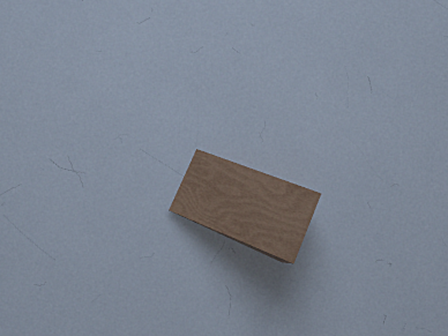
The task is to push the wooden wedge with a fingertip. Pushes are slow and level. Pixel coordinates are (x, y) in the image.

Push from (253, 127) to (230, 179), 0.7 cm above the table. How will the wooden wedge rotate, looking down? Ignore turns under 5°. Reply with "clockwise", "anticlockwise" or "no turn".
anticlockwise
